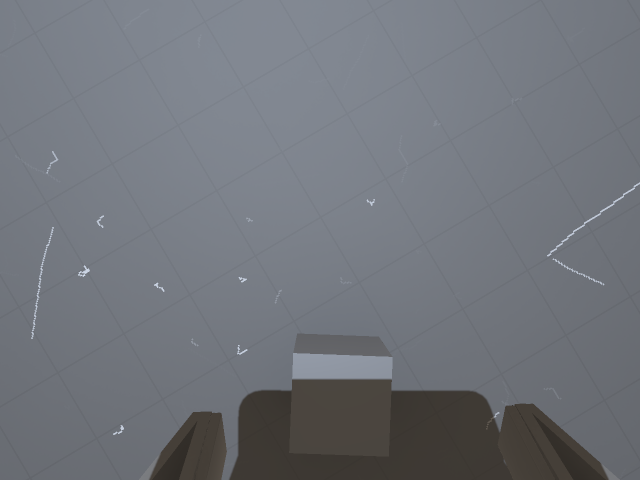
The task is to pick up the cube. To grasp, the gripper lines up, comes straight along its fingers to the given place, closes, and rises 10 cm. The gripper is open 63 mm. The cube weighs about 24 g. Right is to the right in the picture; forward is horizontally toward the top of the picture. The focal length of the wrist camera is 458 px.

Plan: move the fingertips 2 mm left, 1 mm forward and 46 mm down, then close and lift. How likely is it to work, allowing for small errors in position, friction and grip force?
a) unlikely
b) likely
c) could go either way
b

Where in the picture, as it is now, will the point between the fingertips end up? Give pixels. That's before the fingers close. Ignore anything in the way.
(341, 368)

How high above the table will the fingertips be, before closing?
17 mm
